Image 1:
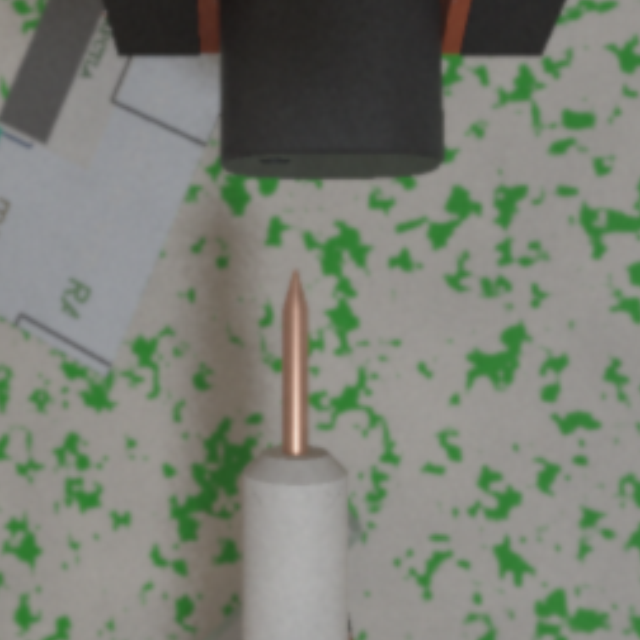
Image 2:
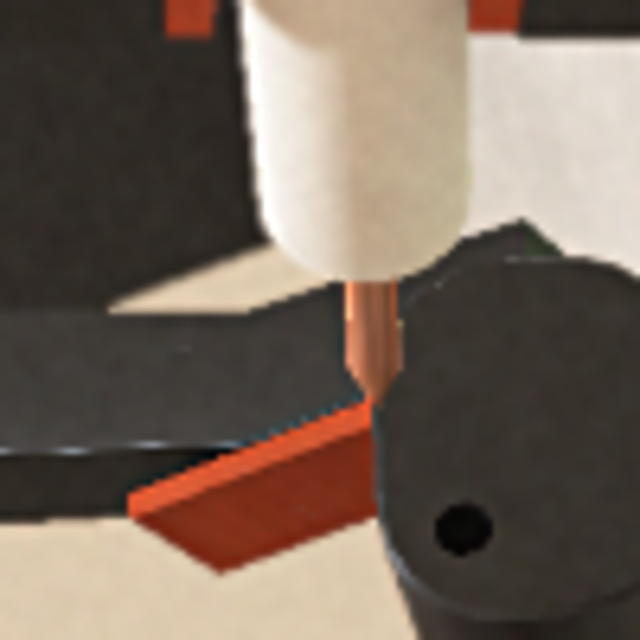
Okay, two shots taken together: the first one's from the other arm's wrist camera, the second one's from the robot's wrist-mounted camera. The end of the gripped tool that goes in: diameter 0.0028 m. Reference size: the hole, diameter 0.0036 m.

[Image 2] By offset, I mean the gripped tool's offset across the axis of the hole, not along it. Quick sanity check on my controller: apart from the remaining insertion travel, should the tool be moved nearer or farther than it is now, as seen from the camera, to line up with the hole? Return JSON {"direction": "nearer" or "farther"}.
{"direction": "nearer"}

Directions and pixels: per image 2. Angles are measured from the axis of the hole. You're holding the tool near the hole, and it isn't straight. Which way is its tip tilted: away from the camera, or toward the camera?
away

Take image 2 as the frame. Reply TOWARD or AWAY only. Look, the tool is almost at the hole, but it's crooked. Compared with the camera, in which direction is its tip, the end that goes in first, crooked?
AWAY

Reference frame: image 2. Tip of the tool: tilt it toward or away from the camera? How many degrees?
Toward, 2.1°

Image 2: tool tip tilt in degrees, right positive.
-8.3

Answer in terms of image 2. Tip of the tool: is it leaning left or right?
Left.

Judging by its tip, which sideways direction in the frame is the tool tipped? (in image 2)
Left

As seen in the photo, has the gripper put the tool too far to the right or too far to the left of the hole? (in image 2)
It has put it too far to the left.
